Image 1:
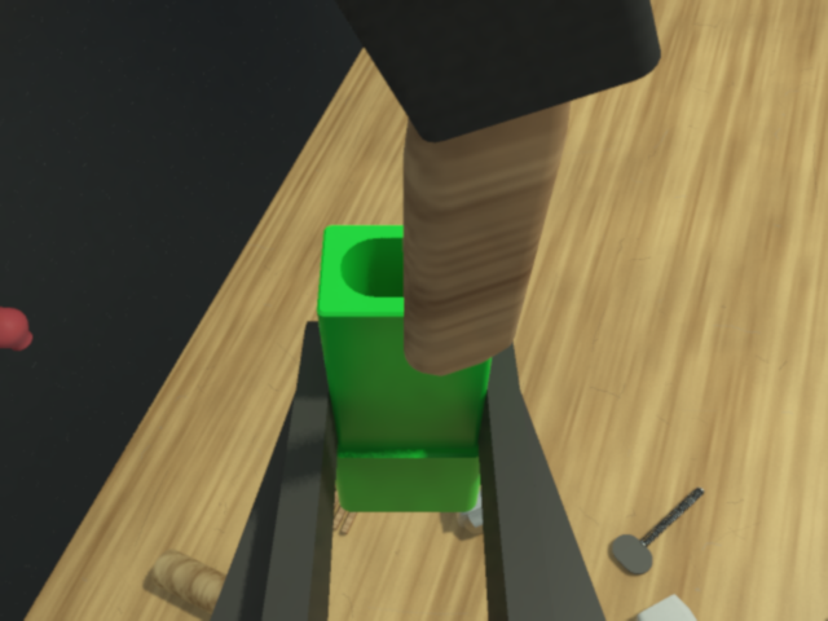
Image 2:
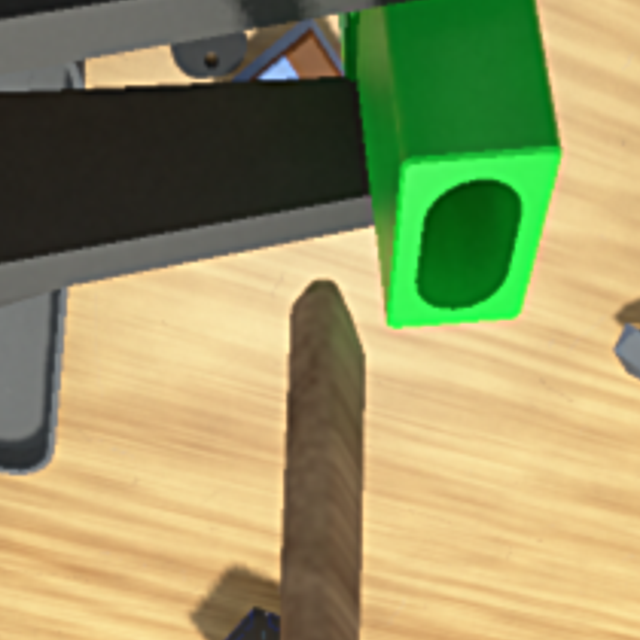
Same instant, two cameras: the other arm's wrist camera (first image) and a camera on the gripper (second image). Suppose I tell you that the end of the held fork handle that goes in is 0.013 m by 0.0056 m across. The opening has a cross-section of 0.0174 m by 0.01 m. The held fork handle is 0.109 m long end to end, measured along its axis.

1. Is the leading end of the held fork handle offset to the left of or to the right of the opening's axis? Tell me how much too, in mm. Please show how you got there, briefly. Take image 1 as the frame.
Leading end at (458, 356), opening at (408, 266)
Gap along the axis ≈ 0.4 mm
Pushed straight in, it lands at (457, 358)
Its miss has a component of 53.5 px right
Scale that way ≈ 8.17 px/mm
Offset = 53.5 / 8.17 = 6.5 mm
=> Right, 6.5 mm

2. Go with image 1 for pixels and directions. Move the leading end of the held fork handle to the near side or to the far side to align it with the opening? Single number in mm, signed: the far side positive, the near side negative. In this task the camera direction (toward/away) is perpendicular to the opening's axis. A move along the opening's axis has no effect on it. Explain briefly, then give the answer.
Image 1: leading end at (458, 356), opening at (408, 266)
Image 2: leading end at (330, 304), opening at (467, 249)
Let g be the gap along the axis, d the offset away from image 1's camera, and s the offset to the right in image 1
s ≈ 6.6 mm
In image 1 it looks -10.5 mm out along the axis: 0.64 g + 0.77 d - 0.04 s = -10.5
In image 2 it looks -15.0 mm across the axis (right is positive): 0.96 d - 0.29 s = -15.0
Solving: g = 0.4 mm, d = -13.6 mm
=> +13.6

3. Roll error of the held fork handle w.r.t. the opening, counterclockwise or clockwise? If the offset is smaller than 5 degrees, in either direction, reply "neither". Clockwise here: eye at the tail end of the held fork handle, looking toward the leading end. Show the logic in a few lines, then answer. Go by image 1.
Across its leading end, its midline runs from (426, 367) to (488, 346)
Matched to the opening, that would run from (424, 356) to (491, 356)
So it's rolled about 20° counterclockwise
=> Counterclockwise

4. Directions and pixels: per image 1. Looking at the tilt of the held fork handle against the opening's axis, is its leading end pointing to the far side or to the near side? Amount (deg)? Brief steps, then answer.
If it were straight, the held fork handle would be seen about 33° from end-on
It's seen about 27° from end-on
Its tail end leans 33 - 27 = 6° to the near side, so its leading end points to the far side
=> Far side, 6 degrees
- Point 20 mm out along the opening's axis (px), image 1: (408, 146)
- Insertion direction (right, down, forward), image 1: [0.00, 0.60, 0.80]
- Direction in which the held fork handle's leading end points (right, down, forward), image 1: [0.00, 0.51, 0.86]
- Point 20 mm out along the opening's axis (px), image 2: (490, 417)
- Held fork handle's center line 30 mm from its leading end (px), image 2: (322, 555)
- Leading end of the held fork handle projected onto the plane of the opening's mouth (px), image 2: (329, 301)

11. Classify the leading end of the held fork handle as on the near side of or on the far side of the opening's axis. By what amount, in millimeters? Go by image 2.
Far side, 3.4 mm

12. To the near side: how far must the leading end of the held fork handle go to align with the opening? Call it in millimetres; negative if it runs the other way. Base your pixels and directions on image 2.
+3.4
